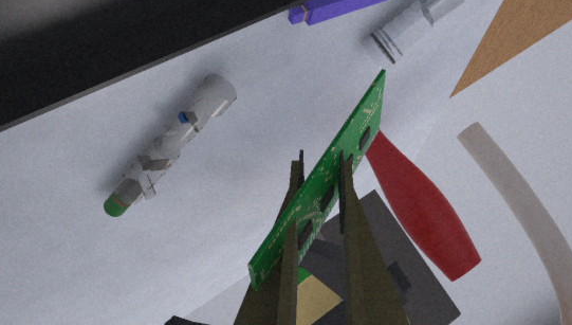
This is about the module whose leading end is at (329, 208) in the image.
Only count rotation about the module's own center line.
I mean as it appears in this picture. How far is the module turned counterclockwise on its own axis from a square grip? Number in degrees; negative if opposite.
-29

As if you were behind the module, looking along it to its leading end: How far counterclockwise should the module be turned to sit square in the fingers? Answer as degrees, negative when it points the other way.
29

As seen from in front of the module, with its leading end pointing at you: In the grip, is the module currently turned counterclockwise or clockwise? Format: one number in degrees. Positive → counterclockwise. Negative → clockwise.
29

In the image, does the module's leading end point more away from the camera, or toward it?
away
